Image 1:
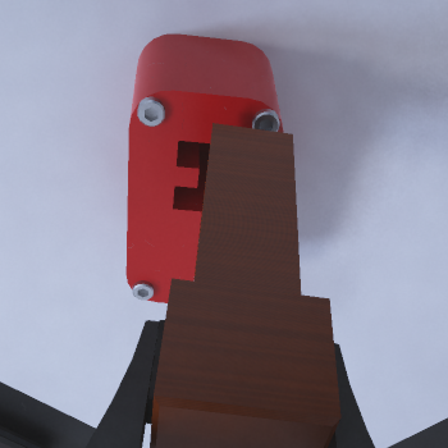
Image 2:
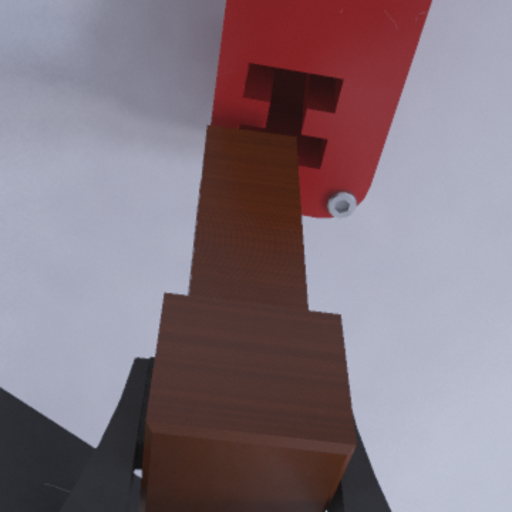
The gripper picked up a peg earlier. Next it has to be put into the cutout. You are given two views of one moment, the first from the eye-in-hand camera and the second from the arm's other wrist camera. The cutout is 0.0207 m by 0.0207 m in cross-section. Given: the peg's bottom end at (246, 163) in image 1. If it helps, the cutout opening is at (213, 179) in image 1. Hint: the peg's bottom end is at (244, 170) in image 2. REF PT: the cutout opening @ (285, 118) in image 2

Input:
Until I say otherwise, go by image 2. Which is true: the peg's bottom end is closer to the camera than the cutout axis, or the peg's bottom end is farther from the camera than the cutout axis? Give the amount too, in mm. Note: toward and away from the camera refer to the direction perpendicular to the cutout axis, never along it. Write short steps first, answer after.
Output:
Image 2: tip at (244, 170), cutout at (285, 118)
Image 1: tip at (246, 163), cutout at (213, 179)
Let g be the gap along the axis, d the offset away from image 2's camera, and s the offset to the right in image 2
s ≈ -7.5 mm
In image 2 it looks 11.4 mm out along the axis: 0.42 g + 0.91 d + 0.05 s = 11.4
In image 1 it looks -3.5 mm out along the axis: 0.53 g - 0.84 d - 0.1 s = -3.5
Solving: g = 7.2 mm, d = 9.6 mm
=> farther, 9.6 mm

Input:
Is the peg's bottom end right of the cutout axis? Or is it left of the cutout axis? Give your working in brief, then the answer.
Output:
Tip at (244, 170), cutout at (285, 118)
Gap along the axis ≈ 7.4 mm
Pushed straight in, it lands at (247, 154)
Its miss has a component of 32.6 px left
Scale that way ≈ 4.36 px/mm
Offset = 32.6 / 4.36 = 7.5 mm
=> left

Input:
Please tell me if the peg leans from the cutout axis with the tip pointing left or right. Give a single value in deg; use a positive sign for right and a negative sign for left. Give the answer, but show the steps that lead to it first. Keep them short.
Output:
Tip at (244, 170)
50 mm back along its center line: (240, 314)
If it were straight, that would be at (219, 311)
The difference has a component of 21.6 px right
At about 5.54 px/mm, that's 21.6 / 5.54 = 3.9 mm
Its tail end leans asin(3.9 / 50) = 4° that way, so its tip points left
=> -4

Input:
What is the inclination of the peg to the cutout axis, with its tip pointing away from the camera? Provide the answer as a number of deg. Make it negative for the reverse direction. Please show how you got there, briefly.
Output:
If it were straight, the peg would be seen about 29° from end-on
It's seen about 29° from end-on
Its tail end leans 29 - 29 = 0°
=> 0
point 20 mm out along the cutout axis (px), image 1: (215, 224)
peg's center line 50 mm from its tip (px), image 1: (241, 295)
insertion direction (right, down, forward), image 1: [-0.01, -0.76, 0.65]
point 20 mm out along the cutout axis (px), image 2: (280, 163)
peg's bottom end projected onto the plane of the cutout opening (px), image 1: (245, 148)

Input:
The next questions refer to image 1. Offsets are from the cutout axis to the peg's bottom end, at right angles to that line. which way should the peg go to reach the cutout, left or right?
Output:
left
